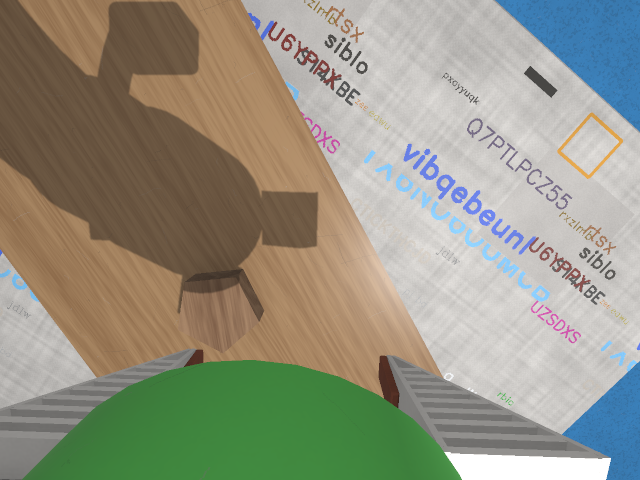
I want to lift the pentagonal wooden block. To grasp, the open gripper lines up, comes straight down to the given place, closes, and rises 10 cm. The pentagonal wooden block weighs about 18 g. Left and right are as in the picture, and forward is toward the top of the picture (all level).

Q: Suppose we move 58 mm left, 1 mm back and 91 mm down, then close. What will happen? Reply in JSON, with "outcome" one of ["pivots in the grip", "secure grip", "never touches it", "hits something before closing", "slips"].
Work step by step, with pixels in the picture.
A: Open fingertips: (166, 280) and (263, 283)
Their height above the table: 8 mm
Way in: clear.
The fingers overlap it by 9 mm from their tips.
Width at the pads: 36 mm
Once gripped, the pads press on it about 20° from head-on.
Weight: about 18 g
Center of mass: (220, 307), 18 mm horizontally from the middle of where it's gripped
The pads can hold that.
Answer: {"outcome": "secure grip"}

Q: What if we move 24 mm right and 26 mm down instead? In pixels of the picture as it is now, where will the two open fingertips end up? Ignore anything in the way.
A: (281, 326) and (424, 331)

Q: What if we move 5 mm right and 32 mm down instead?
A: (241, 321) and (379, 325)

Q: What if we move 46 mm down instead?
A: (238, 308) and (364, 313)

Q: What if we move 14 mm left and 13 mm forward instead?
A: (160, 326) and (338, 332)
